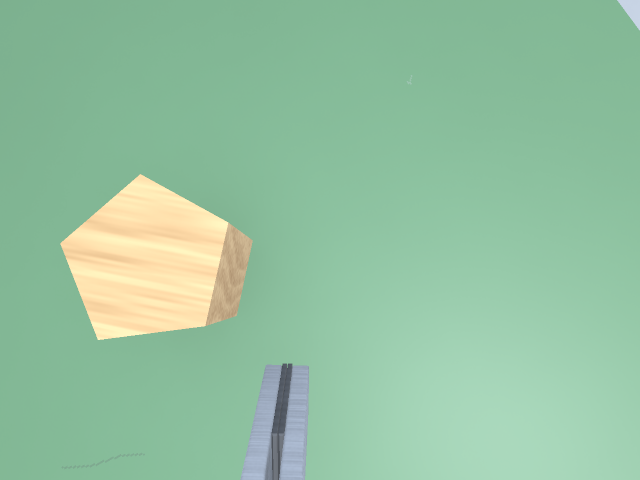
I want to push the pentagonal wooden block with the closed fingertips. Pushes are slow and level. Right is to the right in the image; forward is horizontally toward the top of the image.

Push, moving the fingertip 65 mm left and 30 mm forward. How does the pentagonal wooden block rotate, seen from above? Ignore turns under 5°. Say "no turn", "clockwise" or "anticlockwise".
clockwise
